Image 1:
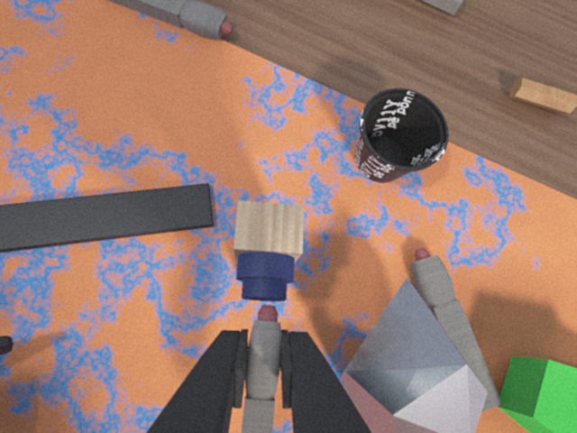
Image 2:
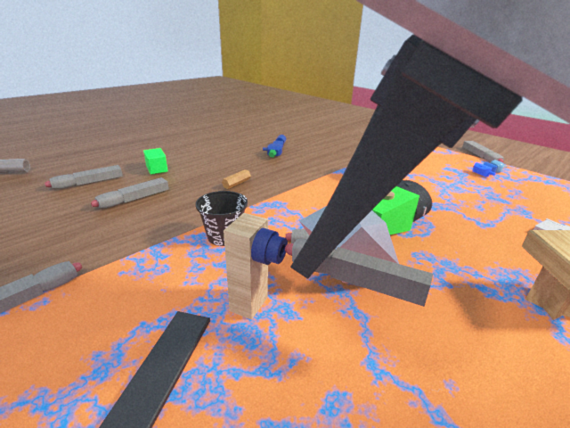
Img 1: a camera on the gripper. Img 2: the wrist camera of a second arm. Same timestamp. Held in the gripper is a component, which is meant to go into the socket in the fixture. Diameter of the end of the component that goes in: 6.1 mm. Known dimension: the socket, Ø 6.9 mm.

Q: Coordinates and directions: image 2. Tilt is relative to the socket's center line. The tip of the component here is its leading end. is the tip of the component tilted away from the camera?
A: yes

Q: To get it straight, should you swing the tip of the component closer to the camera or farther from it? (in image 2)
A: closer

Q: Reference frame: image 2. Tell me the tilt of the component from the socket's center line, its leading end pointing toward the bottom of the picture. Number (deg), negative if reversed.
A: 0

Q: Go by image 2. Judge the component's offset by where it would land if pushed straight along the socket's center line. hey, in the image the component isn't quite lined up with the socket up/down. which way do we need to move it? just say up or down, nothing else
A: down

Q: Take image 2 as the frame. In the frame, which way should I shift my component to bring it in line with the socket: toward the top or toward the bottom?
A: bottom

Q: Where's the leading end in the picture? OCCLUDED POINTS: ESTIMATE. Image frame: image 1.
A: [268, 305]

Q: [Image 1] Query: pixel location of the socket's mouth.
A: [263, 299]

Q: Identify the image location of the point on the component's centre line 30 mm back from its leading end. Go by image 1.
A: [258, 415]

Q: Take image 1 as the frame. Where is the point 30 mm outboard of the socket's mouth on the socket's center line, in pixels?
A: [257, 407]

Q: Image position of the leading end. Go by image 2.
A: [286, 248]

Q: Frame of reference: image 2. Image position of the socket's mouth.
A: [282, 251]

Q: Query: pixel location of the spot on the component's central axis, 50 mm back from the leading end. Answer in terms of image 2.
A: [386, 277]

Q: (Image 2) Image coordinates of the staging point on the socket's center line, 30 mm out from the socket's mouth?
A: [339, 268]

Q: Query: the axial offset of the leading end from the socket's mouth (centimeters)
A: 0.17 cm

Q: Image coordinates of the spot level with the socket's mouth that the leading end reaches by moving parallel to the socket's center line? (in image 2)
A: [283, 247]

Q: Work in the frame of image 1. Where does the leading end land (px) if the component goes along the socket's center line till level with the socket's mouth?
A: [269, 299]

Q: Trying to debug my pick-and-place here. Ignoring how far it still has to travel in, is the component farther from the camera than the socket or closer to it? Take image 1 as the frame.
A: Closer

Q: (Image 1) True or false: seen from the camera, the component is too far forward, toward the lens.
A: True

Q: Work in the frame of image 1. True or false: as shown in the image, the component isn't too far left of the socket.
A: True

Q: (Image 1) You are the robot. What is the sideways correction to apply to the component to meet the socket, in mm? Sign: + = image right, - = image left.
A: -1.6 mm

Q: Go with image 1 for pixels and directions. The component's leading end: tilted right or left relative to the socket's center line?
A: Right

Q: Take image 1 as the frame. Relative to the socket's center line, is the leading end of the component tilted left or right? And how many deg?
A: Right, 2°
